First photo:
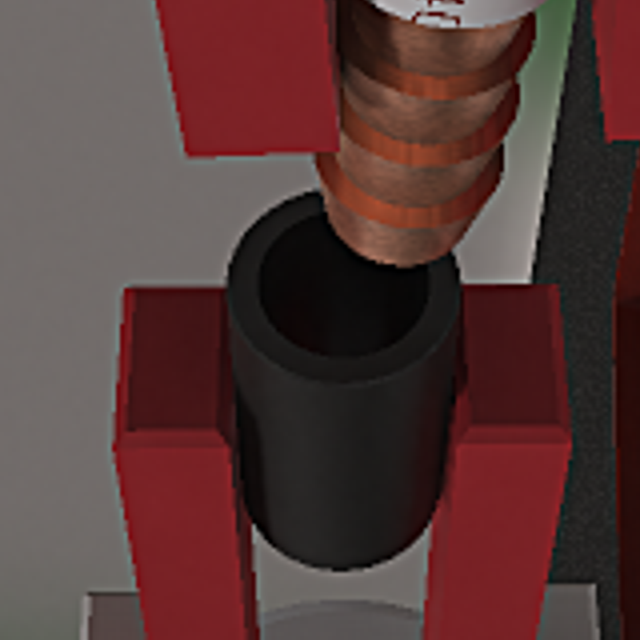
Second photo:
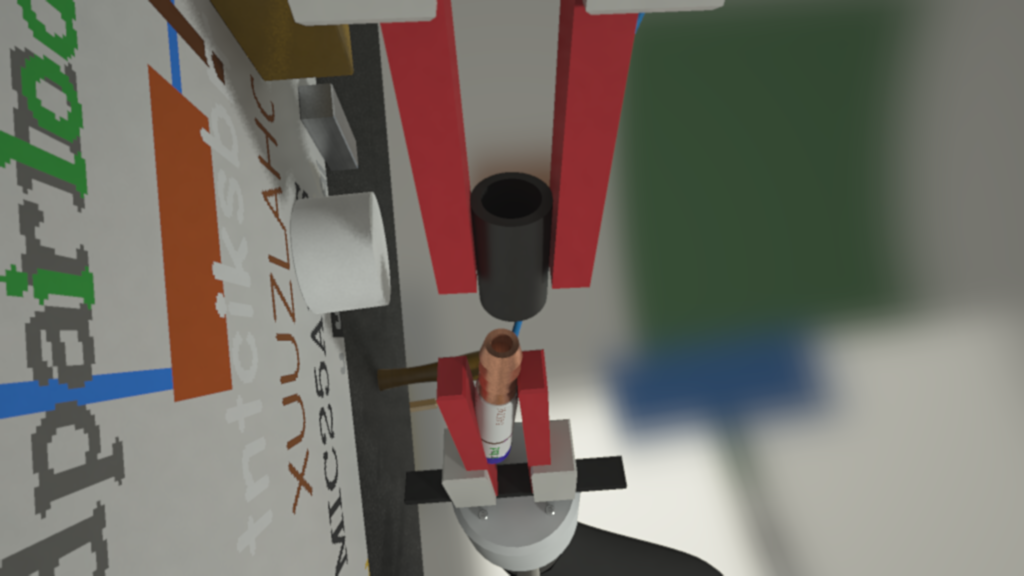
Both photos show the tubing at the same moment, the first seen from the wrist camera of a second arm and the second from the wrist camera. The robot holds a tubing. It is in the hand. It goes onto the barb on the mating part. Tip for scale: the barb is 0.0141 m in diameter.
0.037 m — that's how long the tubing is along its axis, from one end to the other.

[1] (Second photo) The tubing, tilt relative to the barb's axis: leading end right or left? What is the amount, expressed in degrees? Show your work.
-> Leading end at [513, 295]
30 mm back along its center line: [511, 219]
If it were straight, that would be at [521, 221]
The difference has a component of 9.7 px left
At about 4.06 px/mm, that's 9.7 / 4.06 = 2.4 mm
Its tail end leans asin(2.4 / 30) = 5° that way, so its leading end points right
Answer: Right, 5 degrees
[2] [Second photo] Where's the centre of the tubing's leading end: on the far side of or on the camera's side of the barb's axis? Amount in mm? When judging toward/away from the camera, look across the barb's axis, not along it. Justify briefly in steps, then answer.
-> The second photo: leading end at [513, 295], barb at [501, 343]
The first photo: leading end at [344, 282], barb at [398, 204]
Let g be the gap along the axis, d the offset away from the second photo's camera, and s the offset to the right in the second photo
s ≈ 1.9 mm
In the second photo it looks 14.2 mm out along the axis: 0.53 g + 0.85 d - 0.01 s = 14.2
In the first photo it looks 7.2 mm out along the axis: 0.59 g - 0.77 d + 0.24 s = 7.2
Solving: g = 18.3 mm, d = 5.3 mm
Answer: Far side, 5.3 mm
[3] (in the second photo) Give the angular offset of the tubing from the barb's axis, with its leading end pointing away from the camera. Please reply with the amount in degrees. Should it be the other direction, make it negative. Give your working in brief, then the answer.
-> If it were straight, the tubing would be seen about 37° from end-on
It's seen about 39° from end-on
Its tail end leans 39 - 37 = 2° away from the camera, so its leading end points towards the camera
Answer: -2
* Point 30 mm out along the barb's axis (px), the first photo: [363, 403]
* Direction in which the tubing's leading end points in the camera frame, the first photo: [0.05, -0.58, -0.82]
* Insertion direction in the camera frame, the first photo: [0.12, -0.60, -0.79]
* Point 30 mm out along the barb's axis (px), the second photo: [507, 283]
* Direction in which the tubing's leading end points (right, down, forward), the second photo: [0.01, 0.64, 0.77]
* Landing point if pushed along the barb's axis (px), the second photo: [509, 329]
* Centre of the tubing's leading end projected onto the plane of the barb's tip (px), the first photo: [363, 151]
